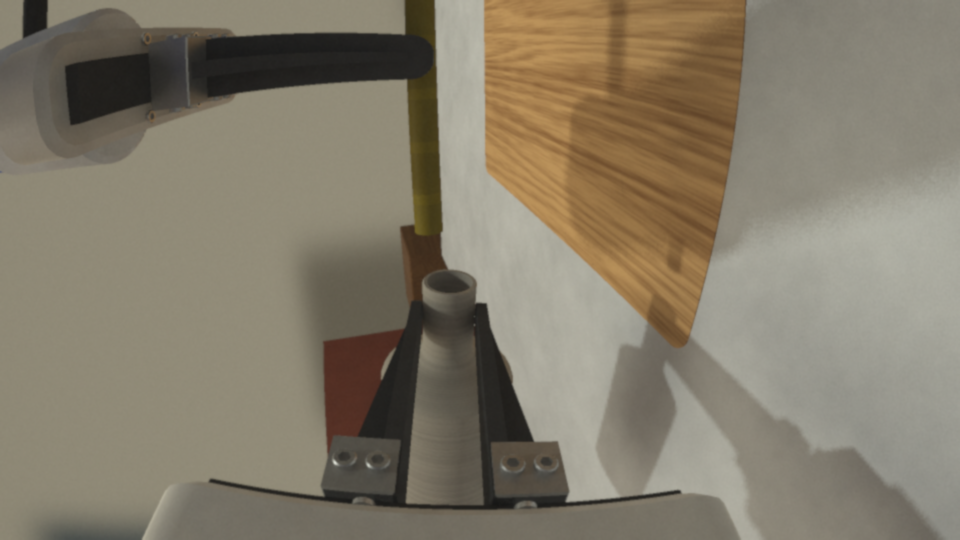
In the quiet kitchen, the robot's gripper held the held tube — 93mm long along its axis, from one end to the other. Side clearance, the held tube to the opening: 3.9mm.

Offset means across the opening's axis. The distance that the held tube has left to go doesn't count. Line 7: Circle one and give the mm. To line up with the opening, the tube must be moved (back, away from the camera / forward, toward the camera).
Back, away from the camera, 3 mm
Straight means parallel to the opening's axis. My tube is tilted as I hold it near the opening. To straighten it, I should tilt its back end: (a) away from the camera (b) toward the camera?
b
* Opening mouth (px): x=449, y=281
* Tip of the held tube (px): x=429, y=230
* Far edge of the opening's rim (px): x=449, y=270
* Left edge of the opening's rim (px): x=426, y=281
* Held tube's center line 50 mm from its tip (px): x=422, y=92
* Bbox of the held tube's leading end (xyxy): [415, 226, 443, 235]
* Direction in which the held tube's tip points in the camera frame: [0.02, 0.92, 0.40]
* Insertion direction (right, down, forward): [-0.06, 0.88, 0.46]
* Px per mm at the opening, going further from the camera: 1.2
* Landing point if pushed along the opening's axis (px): x=428, y=284
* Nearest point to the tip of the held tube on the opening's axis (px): x=451, y=228
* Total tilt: 6°
